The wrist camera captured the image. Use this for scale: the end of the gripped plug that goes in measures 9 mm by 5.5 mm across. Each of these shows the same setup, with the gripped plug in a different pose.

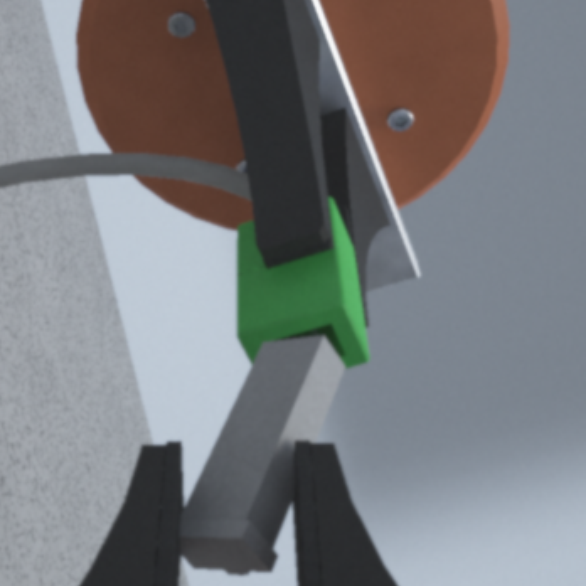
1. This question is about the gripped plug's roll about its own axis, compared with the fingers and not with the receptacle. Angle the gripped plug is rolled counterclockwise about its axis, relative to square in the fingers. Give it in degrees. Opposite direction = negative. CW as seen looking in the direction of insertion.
33

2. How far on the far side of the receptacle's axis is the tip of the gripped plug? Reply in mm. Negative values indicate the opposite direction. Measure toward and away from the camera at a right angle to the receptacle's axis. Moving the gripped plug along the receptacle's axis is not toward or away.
-6

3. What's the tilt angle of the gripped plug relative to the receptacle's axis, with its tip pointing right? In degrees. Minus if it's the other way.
23
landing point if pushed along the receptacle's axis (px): (301, 314)

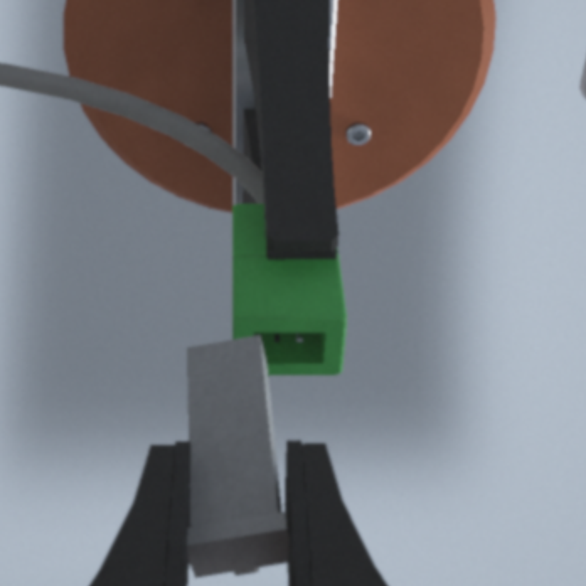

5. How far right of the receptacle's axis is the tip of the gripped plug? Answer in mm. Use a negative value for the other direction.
-8

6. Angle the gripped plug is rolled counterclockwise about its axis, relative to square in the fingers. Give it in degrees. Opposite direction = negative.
10

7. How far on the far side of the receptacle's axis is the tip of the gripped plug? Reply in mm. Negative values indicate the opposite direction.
-7

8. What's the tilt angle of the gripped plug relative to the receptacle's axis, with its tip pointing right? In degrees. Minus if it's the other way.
-3
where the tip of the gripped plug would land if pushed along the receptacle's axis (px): (227, 313)

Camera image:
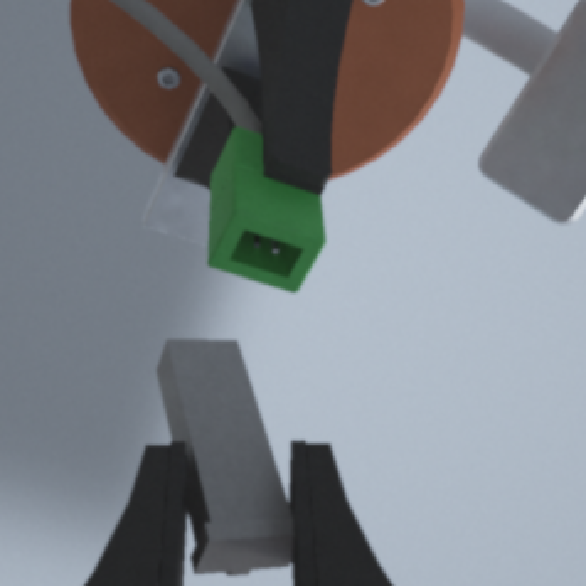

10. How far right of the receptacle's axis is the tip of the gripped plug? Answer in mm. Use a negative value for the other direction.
-9

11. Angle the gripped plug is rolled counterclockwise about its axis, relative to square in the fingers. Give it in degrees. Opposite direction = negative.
-16

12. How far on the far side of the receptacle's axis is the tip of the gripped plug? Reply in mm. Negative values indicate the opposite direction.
-6

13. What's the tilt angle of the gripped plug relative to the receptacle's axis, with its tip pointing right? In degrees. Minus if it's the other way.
-13
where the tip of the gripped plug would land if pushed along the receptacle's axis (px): (203, 219)
